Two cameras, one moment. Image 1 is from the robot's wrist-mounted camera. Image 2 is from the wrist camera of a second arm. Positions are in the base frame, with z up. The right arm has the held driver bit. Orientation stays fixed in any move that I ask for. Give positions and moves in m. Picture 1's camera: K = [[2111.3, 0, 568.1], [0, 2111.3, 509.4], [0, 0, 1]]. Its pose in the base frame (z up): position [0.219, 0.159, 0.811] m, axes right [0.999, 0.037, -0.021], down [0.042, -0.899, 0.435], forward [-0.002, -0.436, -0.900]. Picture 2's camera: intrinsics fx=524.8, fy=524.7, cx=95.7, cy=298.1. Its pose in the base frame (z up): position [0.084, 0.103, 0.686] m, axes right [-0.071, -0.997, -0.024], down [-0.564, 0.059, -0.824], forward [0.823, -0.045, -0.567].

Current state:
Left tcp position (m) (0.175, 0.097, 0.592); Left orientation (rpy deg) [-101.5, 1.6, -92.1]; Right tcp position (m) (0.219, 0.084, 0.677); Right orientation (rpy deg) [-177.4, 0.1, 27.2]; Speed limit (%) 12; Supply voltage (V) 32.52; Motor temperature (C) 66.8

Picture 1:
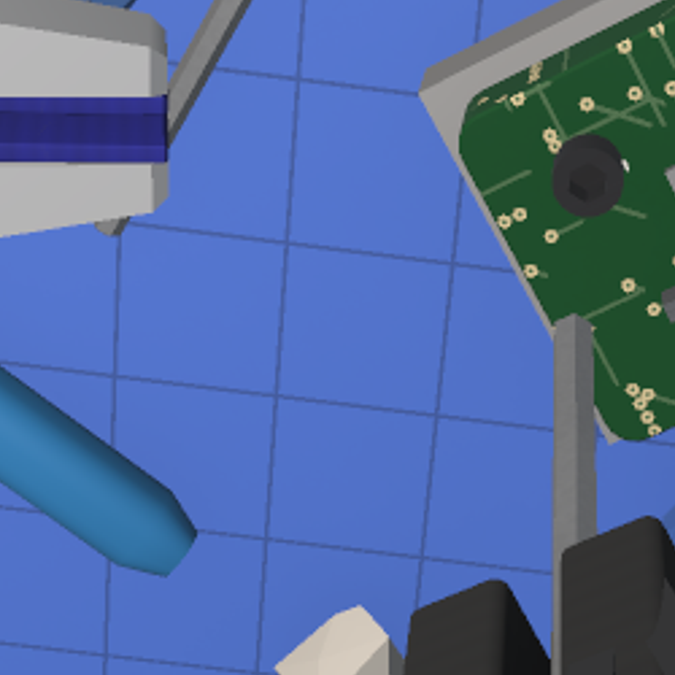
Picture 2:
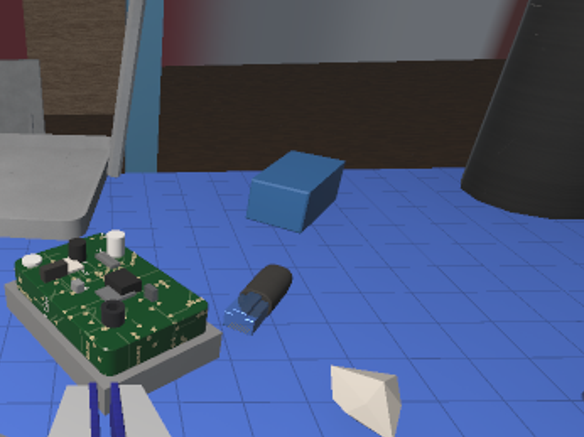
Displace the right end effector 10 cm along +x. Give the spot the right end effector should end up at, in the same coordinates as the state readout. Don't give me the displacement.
(0.319, 0.084, 0.677)
